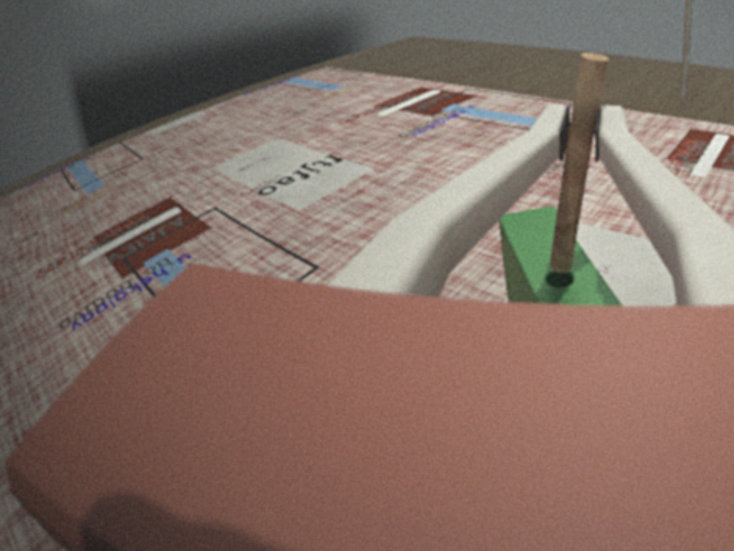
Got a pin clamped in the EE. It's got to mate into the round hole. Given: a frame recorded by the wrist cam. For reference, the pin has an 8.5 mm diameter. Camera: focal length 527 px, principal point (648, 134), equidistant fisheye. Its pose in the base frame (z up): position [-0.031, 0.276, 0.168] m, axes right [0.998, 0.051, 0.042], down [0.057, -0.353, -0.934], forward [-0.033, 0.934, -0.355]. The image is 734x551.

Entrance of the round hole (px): (559, 278)
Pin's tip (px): (560, 265)
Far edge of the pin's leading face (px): (560, 259)
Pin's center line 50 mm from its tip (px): (580, 143)
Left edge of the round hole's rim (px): (545, 278)
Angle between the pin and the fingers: 88°
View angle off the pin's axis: 54°
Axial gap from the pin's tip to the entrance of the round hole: 3 mm
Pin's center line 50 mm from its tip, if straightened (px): (556, 140)
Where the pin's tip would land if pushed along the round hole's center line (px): (561, 272)

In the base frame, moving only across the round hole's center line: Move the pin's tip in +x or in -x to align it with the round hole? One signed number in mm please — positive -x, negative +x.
0

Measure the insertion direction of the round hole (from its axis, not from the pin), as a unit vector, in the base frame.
[0.00, 0.00, -1.00]

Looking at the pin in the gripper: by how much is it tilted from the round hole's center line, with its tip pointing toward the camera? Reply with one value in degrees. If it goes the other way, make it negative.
-2

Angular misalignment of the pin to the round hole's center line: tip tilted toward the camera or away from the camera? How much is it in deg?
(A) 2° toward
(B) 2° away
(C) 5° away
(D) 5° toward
B

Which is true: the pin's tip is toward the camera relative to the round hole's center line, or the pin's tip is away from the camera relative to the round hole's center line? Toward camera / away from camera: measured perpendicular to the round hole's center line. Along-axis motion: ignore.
Away

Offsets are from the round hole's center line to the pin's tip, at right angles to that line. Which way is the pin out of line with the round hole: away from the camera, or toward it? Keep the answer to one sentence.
It is out of line away from the camera.

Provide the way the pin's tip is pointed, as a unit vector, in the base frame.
[-0.16, -0.01, -0.99]

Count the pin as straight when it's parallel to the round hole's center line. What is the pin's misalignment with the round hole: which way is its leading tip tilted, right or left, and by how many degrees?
Left, 9 degrees

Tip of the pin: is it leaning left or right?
Left.
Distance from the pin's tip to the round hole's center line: 4 mm
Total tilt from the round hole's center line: 9°
